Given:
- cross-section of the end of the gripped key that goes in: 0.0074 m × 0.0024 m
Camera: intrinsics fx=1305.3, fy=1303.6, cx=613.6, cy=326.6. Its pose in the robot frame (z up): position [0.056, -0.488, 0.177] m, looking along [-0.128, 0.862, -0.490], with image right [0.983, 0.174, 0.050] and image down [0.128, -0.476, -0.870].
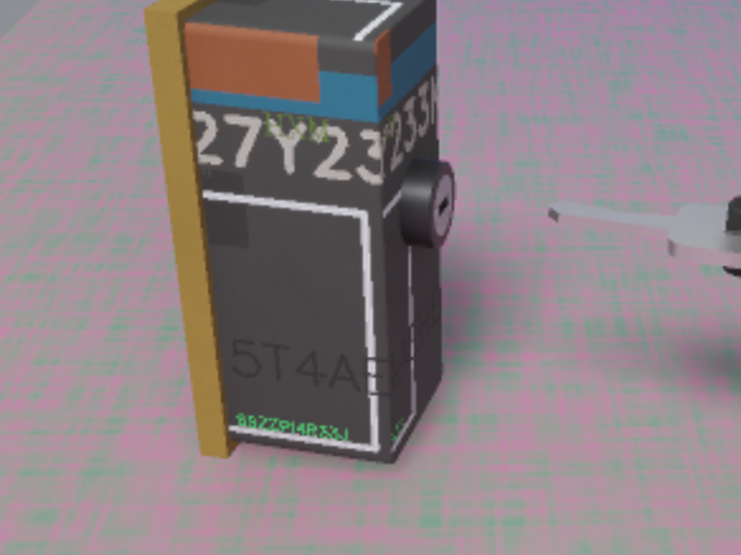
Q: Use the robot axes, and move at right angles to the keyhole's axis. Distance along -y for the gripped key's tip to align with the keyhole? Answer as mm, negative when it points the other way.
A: 5.9
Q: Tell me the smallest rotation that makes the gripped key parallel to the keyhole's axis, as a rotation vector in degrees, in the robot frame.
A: [0, 0, 3]
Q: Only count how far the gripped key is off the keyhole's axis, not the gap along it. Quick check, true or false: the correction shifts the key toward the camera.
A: True
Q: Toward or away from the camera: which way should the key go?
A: Toward the camera
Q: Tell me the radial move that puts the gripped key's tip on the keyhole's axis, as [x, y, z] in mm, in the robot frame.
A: [0.0, -5.9, 0.8]
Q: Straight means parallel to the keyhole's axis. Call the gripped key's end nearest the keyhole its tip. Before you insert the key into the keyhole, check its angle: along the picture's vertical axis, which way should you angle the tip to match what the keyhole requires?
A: Down
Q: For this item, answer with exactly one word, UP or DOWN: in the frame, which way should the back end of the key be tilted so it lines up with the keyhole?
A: UP
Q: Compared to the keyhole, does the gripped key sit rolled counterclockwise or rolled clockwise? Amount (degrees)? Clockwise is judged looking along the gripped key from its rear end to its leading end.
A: Hard to tell from this view: probably between 17 degrees clockwise and 19 degrees counterclockwise. A closer look or another angle would help.
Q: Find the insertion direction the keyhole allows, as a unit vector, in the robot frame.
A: [-1.00, 0.00, 0.00]
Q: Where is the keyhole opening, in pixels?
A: [443, 205]
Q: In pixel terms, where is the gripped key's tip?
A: [550, 209]
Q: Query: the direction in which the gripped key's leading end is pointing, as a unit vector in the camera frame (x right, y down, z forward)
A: [-0.97, -0.16, 0.17]
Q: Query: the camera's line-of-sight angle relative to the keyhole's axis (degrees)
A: 75
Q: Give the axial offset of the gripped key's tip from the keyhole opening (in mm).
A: 22.4
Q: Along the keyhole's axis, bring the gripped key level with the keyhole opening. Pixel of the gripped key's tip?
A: [451, 197]
